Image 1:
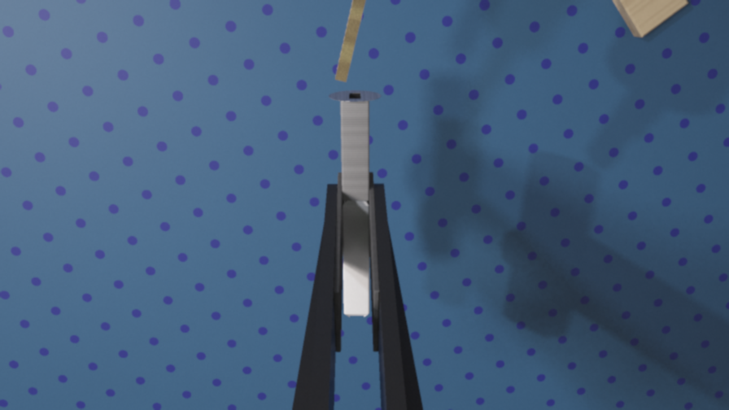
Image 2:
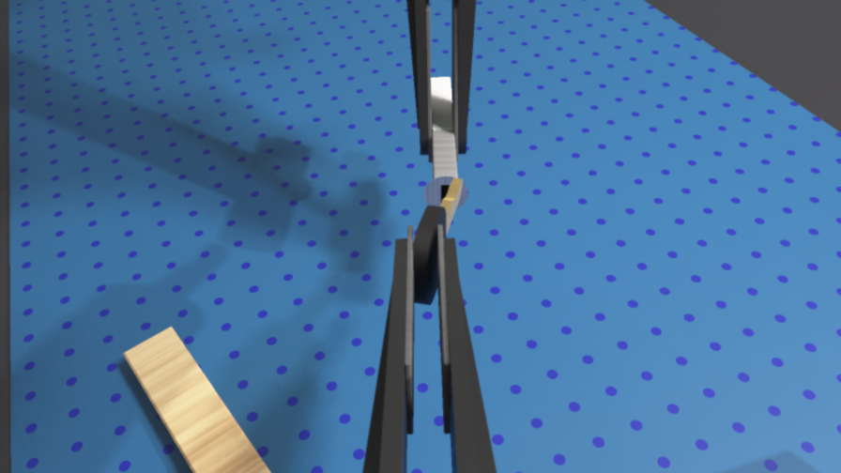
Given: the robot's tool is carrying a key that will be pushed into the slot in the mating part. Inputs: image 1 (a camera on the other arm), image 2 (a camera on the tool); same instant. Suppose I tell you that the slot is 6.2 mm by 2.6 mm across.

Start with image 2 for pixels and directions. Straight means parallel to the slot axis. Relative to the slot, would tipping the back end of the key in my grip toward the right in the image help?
Yes

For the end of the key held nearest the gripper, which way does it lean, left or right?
left

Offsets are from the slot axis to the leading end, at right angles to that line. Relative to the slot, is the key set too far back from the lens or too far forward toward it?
Too far forward toward the lens, 8 mm.

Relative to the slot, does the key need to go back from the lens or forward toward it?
Back from the lens, 8 mm.

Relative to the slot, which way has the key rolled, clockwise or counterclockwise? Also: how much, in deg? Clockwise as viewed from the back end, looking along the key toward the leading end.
0°

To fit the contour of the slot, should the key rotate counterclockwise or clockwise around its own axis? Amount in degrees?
0°

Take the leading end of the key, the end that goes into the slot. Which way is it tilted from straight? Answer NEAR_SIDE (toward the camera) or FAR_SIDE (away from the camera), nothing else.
FAR_SIDE

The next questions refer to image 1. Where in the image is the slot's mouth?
(354, 95)

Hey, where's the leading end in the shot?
(340, 79)

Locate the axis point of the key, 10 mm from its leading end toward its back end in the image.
(351, 33)

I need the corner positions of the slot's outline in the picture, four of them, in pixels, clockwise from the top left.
(349, 93), (360, 93), (360, 98), (349, 98)

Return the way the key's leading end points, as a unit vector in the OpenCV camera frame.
[-0.23, 0.86, 0.46]

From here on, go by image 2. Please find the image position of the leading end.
(458, 181)

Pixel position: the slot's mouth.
(445, 194)

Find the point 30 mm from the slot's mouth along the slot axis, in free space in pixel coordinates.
(449, 271)

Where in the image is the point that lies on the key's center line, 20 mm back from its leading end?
(441, 223)

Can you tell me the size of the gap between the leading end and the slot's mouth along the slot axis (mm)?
5

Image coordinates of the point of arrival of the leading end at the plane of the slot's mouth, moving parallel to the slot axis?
(457, 169)

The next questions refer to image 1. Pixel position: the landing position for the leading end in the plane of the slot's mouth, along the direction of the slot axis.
(341, 104)

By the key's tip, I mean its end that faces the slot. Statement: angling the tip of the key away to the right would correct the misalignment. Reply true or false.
true

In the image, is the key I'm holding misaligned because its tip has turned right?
No

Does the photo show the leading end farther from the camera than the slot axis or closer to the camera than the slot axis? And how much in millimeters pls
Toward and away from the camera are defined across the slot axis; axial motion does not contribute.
8 mm closer
